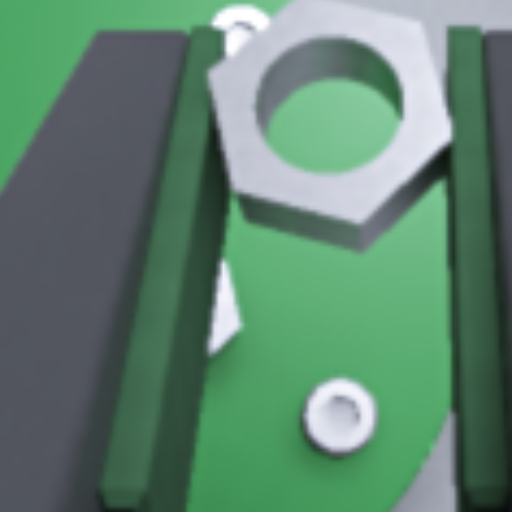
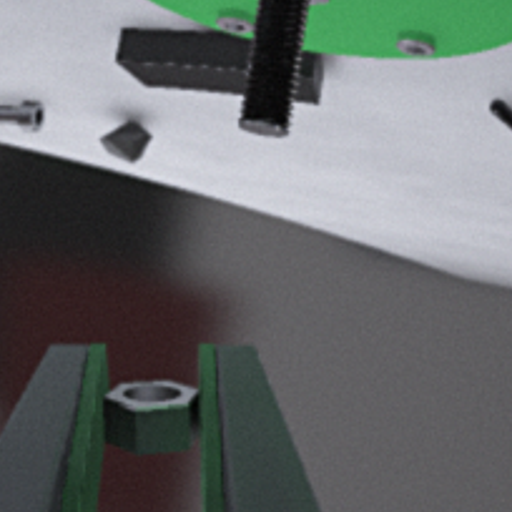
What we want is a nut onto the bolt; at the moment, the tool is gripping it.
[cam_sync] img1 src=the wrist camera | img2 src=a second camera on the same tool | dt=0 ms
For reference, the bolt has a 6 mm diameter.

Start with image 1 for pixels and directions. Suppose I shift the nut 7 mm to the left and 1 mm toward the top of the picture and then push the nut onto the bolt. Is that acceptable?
Not yet. Tilt the nut's back end 9.4° to the right, pivoting on its leading end. Then make that move, and slide it straight on.
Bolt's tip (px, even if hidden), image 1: x=173, y=254
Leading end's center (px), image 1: x=335, y=143
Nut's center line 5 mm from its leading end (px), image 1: x=329, y=104
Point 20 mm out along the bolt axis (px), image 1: x=179, y=167
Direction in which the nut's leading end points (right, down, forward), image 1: [-0.01, 0.44, 0.90]
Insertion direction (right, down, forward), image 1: [-0.17, 0.41, 0.90]
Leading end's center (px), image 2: x=152, y=393
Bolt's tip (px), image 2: x=263, y=131
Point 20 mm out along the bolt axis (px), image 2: x=232, y=311
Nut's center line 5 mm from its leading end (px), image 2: x=153, y=436
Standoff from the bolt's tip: 30 mm
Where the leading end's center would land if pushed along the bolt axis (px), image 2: x=199, y=116
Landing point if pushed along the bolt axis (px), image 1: x=281, y=279
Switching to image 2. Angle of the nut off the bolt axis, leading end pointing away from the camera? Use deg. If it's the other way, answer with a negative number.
-2.3
